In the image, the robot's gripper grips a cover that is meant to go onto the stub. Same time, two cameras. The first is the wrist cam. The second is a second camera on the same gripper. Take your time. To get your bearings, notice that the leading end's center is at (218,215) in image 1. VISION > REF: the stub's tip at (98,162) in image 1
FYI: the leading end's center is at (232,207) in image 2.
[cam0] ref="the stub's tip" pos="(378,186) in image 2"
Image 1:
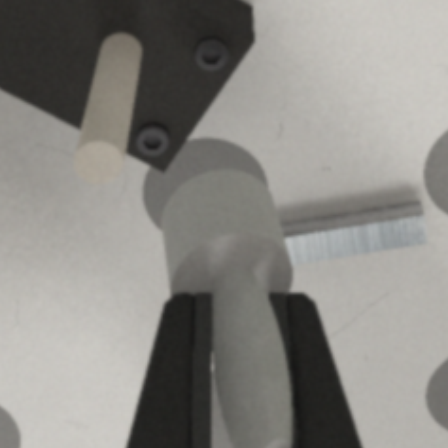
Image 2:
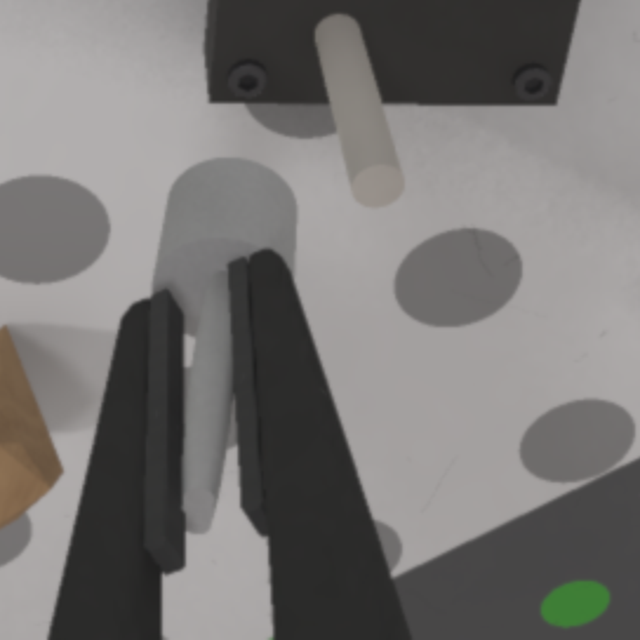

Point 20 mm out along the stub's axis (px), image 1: (79,257)
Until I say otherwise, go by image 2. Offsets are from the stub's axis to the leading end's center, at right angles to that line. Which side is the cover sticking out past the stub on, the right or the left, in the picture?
left
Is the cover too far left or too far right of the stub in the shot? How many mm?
Left, 18 mm
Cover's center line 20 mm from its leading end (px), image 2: (217,340)
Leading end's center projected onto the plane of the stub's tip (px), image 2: (231,199)
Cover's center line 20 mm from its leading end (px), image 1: (240,322)
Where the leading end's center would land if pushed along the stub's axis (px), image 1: (218,209)
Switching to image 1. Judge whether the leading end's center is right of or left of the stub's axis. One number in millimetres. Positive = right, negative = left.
18
